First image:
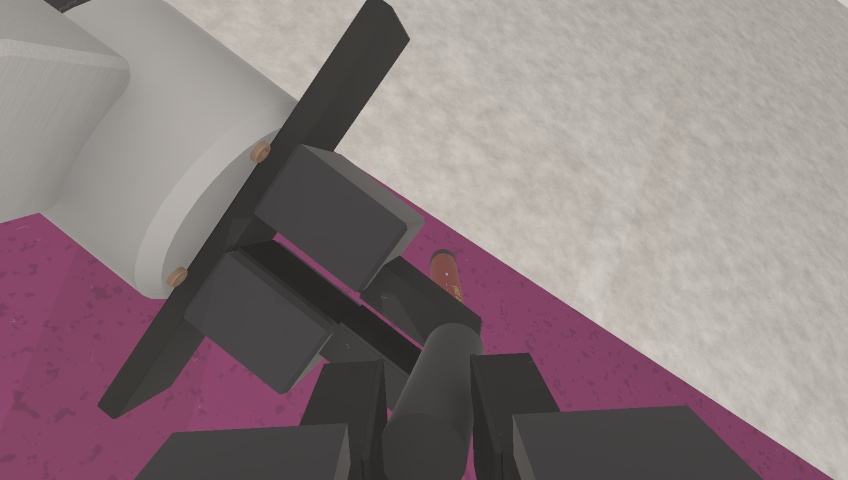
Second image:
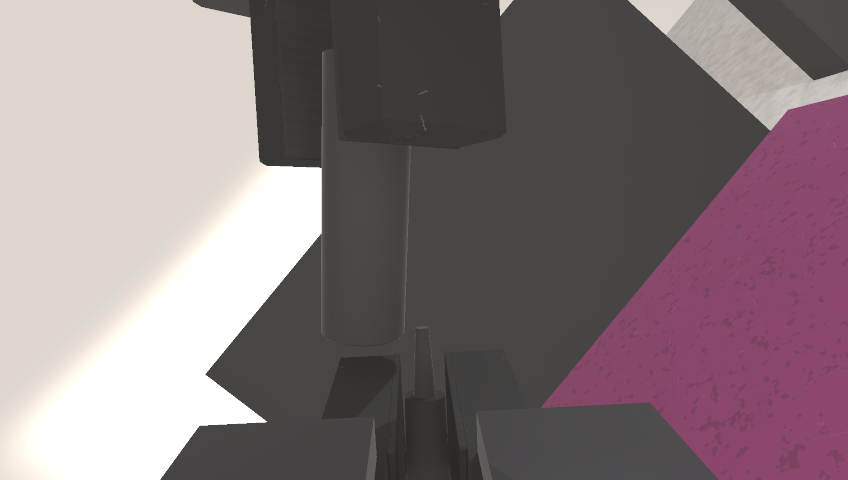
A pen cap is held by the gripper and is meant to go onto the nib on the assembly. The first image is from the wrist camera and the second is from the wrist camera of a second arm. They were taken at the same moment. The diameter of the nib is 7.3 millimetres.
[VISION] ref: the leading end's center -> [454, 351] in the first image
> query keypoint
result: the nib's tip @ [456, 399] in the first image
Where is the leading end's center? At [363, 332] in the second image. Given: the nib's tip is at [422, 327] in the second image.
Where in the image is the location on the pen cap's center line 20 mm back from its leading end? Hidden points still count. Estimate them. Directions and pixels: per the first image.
[441, 393]
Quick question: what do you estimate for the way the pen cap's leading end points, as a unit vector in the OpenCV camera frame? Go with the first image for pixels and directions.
[0.18, -0.17, 0.97]
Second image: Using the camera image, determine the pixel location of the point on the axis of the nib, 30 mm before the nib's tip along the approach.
[414, 141]
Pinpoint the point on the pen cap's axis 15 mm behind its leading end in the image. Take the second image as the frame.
[364, 232]
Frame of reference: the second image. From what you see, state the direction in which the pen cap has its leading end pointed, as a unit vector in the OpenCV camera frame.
[-0.04, 0.98, 0.18]
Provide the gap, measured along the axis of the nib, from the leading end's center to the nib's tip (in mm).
1 mm
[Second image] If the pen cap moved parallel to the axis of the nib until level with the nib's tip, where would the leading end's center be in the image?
[363, 339]
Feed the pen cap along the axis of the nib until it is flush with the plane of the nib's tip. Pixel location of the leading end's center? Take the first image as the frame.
[454, 349]
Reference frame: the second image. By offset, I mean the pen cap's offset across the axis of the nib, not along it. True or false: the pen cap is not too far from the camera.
True
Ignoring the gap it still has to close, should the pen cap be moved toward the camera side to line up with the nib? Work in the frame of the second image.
No
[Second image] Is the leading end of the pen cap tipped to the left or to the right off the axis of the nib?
left
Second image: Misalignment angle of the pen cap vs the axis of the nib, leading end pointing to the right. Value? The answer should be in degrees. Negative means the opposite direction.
-3.9
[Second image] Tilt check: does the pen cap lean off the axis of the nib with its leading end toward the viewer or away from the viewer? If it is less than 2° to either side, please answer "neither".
away
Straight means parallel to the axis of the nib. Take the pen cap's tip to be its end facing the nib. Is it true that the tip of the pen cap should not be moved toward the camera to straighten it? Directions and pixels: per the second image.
No
